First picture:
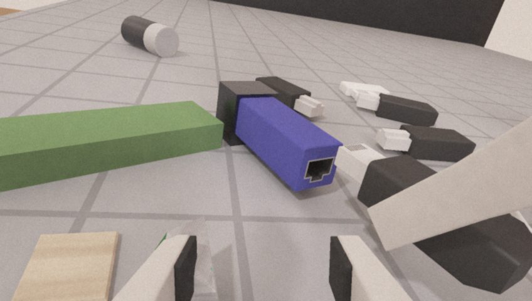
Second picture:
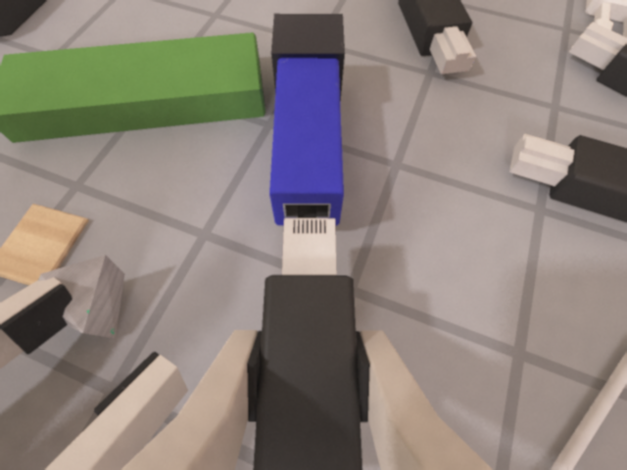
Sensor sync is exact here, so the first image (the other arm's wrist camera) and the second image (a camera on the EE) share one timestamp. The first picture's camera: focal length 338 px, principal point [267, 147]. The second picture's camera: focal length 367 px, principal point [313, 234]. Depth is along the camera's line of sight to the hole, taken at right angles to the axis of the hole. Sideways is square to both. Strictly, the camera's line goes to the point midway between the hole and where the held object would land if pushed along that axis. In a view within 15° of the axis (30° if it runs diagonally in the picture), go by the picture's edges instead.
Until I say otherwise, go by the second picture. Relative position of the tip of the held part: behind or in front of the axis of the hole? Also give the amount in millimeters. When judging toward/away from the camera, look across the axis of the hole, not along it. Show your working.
The second picture: tip at [309, 224], hole at [306, 210]
The first picture: tip at [348, 153], hole at [319, 167]
Let g be the gap along the axis, d the offset away from the second picture's camera, and s the offset to the right in the second picture
s ≈ 0.7 mm
In the second picture it looks 3.2 mm out along the axis: 0.87 g + 0.5 d = 3.2
In the first picture it looks -10.1 mm across the axis (down is positive): 0.82 d - 0.57 s = -10.1
Solving: g = 10.5 mm, d = -11.8 mm
So: 11.8 mm in front
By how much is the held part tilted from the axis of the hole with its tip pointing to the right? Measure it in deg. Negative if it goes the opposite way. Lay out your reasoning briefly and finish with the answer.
Tip at [309, 224]
30 mm back along its center line: [308, 355]
If it were straight, that would be at [308, 355]
The difference has a component of 0.0 px to the left
At about 4.94 px/mm, that's 0.0 / 4.94 = 0.0 mm
Its back end leans asin(0.0 / 30) = 0° that way
So: 0
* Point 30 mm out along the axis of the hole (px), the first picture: [379, 215]
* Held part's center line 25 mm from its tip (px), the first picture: [408, 193]
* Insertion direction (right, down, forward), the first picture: [-0.51, -0.46, 0.73]
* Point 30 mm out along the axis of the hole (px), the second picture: [305, 317]
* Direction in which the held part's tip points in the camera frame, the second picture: [0.00, -0.90, 0.44]
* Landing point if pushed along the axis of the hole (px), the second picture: [309, 187]
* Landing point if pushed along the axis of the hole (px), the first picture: [328, 139]
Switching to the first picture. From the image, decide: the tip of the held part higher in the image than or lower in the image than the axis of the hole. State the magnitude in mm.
10.4 mm higher
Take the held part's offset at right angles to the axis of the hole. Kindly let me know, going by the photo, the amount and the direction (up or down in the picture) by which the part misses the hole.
Up, 10.4 mm
